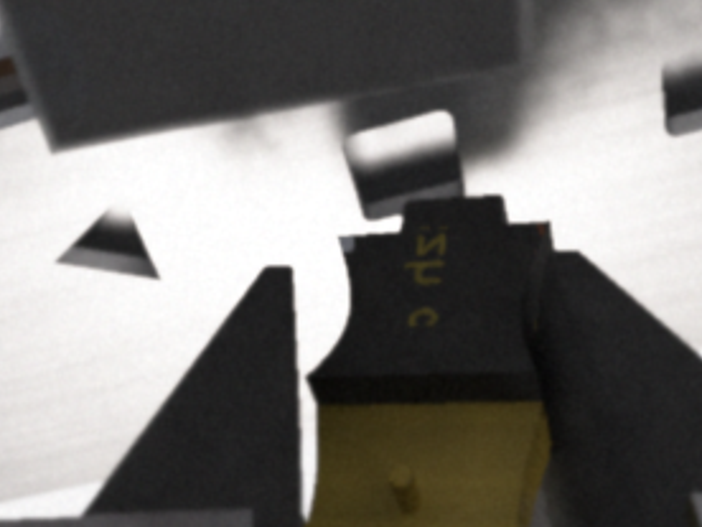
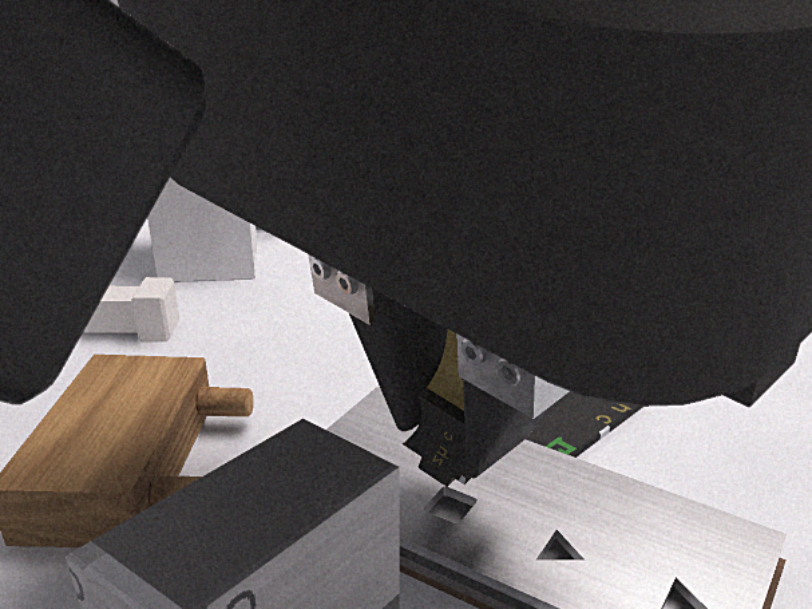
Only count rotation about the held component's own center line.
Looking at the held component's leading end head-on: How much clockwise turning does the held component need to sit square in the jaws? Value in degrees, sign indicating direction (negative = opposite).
-14
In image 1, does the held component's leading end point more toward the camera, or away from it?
away
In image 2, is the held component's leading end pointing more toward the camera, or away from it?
away
